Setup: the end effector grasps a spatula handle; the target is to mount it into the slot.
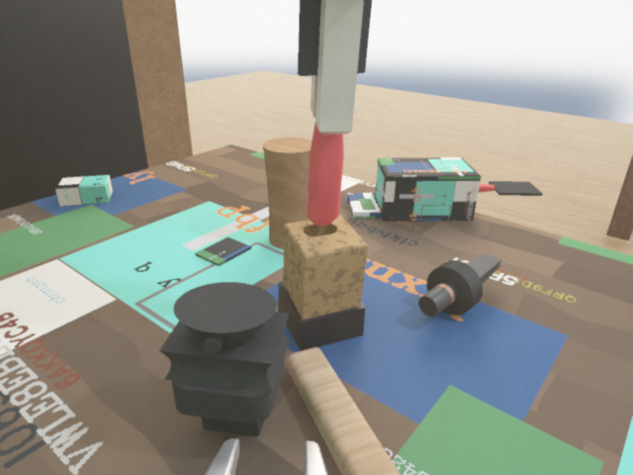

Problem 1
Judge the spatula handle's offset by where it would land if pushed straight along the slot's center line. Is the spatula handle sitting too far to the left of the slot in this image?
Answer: No
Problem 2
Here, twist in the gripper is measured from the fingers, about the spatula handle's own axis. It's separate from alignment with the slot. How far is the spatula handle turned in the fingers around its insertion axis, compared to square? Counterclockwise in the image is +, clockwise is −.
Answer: 14°
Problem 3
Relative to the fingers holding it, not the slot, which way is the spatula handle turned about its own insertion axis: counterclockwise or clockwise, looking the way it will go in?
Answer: Counterclockwise
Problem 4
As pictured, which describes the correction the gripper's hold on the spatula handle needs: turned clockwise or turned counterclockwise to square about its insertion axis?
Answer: It needs to be turned clockwise.
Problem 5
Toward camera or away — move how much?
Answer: 2 mm toward the camera.
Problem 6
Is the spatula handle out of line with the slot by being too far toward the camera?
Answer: No
